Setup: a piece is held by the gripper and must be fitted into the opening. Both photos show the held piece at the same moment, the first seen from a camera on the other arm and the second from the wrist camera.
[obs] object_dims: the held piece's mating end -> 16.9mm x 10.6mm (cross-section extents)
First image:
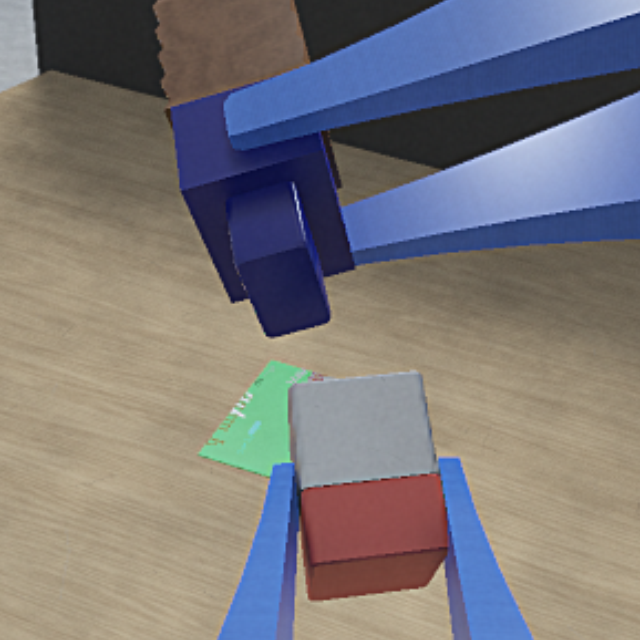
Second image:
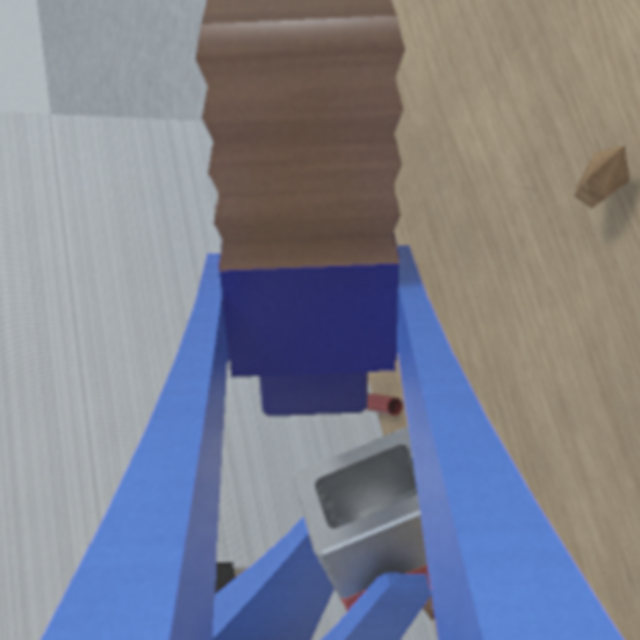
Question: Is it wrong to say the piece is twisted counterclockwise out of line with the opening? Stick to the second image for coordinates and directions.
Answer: Yes
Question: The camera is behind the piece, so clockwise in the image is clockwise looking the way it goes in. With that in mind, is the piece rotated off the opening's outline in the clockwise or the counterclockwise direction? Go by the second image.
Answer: It's rotated off in the clockwise direction.
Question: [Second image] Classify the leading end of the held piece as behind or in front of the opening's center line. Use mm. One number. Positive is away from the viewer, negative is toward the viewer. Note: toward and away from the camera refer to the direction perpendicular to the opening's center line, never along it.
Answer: +7.1
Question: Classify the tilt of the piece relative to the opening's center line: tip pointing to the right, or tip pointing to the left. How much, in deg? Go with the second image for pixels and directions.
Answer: 16.1° left
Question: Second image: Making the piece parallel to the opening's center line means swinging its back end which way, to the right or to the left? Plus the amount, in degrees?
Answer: 16.1° left
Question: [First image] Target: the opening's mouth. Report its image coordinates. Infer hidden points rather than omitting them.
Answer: [350, 410]
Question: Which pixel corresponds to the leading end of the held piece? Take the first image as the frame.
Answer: [285, 294]
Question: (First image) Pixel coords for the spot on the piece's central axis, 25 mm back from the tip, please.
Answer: [264, 181]
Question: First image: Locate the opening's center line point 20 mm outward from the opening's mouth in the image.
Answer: [331, 284]
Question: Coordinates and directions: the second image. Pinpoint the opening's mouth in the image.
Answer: [368, 485]
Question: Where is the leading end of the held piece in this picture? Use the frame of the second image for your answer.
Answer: [314, 393]
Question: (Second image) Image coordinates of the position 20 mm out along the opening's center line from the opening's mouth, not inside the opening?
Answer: [335, 409]
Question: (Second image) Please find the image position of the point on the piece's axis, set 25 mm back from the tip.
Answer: [308, 264]
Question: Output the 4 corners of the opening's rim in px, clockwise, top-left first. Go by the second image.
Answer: [312, 480], [405, 441], [427, 490], [329, 531]
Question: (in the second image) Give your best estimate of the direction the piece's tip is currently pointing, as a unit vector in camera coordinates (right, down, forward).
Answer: [0.04, 0.83, 0.56]
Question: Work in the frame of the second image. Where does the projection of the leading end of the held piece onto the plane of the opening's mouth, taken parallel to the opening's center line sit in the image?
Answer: [344, 459]
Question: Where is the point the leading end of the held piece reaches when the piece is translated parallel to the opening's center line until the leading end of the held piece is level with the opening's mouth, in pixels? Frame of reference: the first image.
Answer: [300, 409]
